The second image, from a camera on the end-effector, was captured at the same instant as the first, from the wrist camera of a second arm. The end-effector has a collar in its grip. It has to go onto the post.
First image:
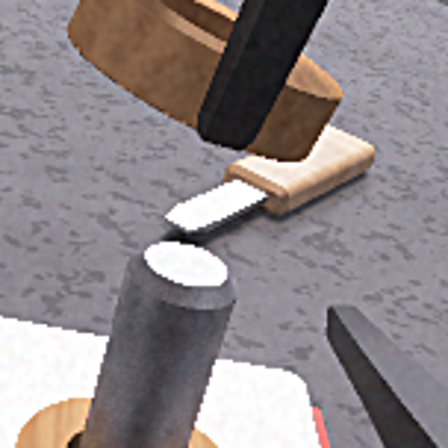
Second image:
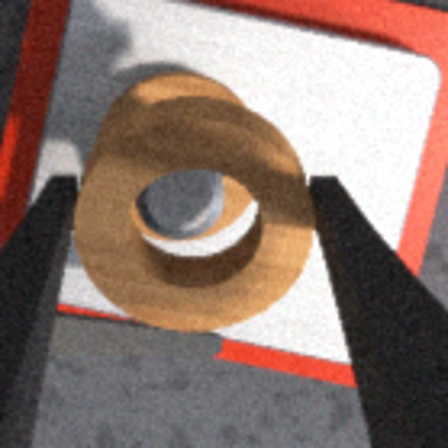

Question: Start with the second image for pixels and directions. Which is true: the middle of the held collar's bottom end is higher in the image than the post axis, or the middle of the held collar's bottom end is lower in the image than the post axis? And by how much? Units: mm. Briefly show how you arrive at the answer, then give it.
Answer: Leading end at (193, 200), post at (179, 199)
Gap along the axis ≈ 22.0 mm
Pushed straight on, it lands at (191, 168)
Its miss has a component of 30.4 px toward the top of the picture
Scale that way ≈ 6.16 px/mm
Offset = 30.4 / 6.16 = 4.9 mm
So: 4.9 mm higher

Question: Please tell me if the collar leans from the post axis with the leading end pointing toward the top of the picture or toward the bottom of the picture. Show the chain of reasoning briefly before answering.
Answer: Leading end at (193, 200)
10 mm back along its center line: (194, 235)
If it were straight, that would be at (194, 217)
The difference has a component of 18.8 px toward the bottom of the picture
At about 7.44 px/mm, that's 18.8 / 7.44 = 2.5 mm
Its back end leans asin(2.5 / 10) = 14° that way, so its leading end points toward the top of the picture
So: Up
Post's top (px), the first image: (186, 264)
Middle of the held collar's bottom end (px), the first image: (188, 90)
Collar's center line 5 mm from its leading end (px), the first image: (208, 52)
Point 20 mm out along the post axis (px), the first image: (227, 117)
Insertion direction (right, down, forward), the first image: [-0.19, 0.87, 0.45]
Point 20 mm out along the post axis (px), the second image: (180, 231)
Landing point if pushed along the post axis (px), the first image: (145, 253)
